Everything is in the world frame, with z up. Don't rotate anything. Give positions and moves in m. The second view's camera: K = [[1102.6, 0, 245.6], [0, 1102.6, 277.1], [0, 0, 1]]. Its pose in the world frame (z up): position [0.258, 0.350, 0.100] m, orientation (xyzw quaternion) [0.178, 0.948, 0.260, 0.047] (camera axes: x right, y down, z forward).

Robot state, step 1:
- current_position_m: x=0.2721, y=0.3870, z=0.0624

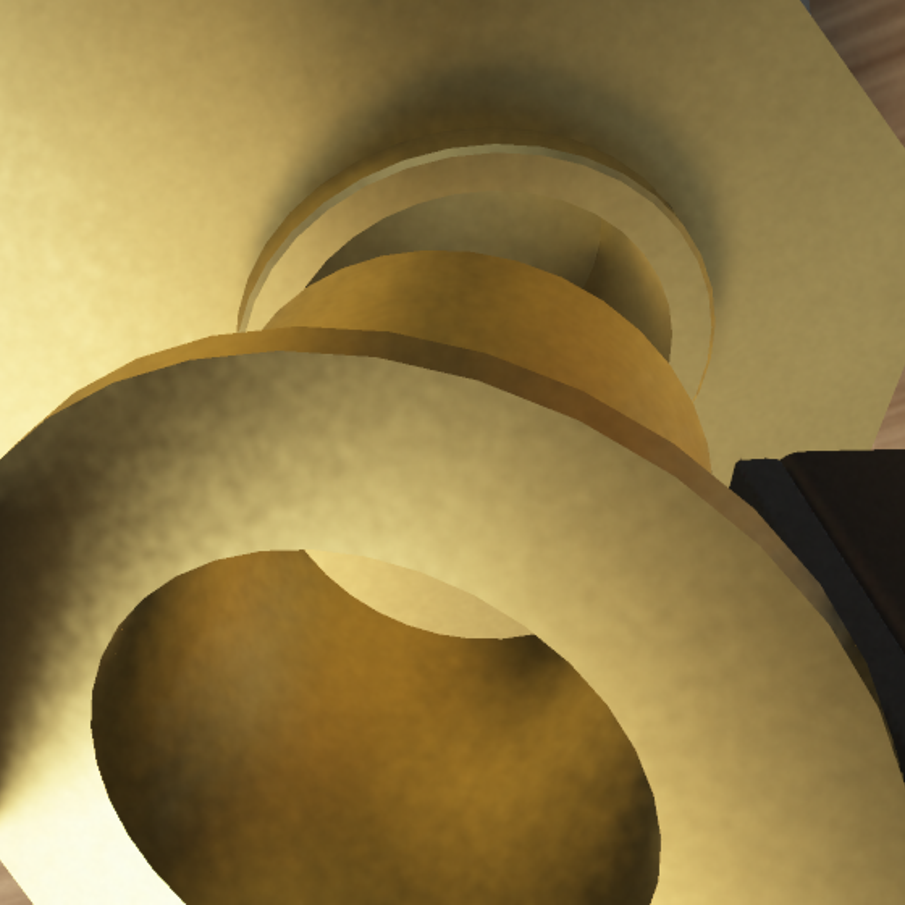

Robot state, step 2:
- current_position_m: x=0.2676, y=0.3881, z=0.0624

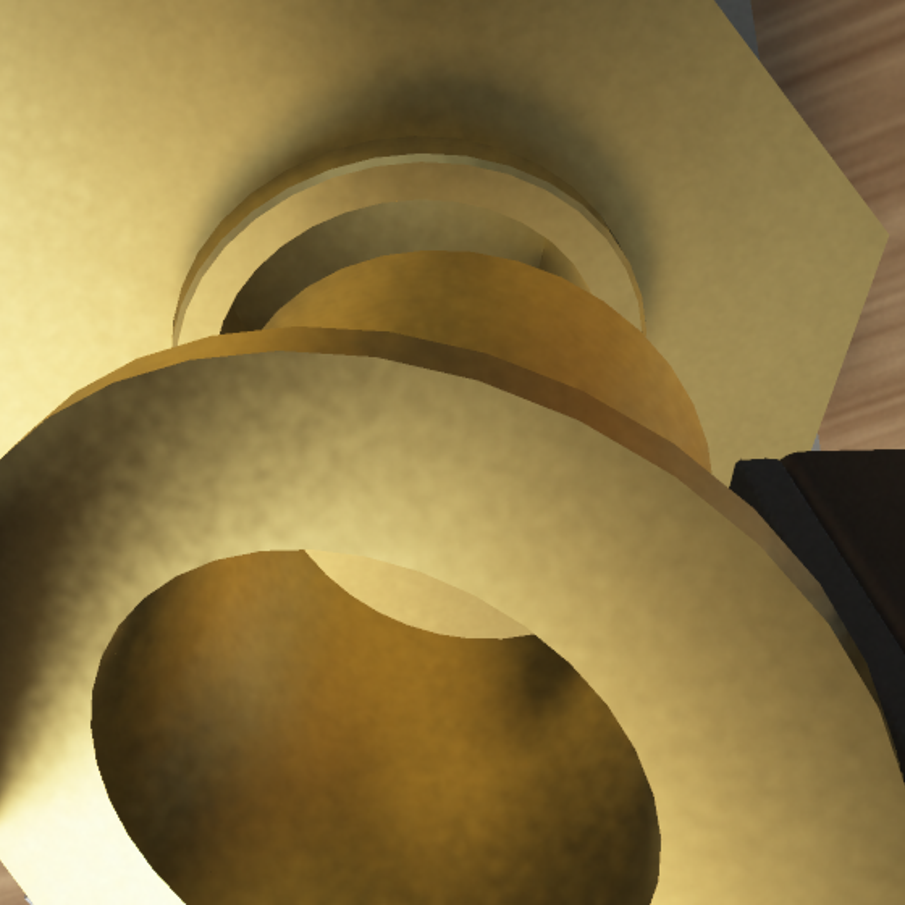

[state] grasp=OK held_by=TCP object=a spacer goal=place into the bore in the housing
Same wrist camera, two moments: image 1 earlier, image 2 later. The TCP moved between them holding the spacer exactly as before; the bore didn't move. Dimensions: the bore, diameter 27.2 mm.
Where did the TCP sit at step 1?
x=0.2721, y=0.3870, z=0.0624
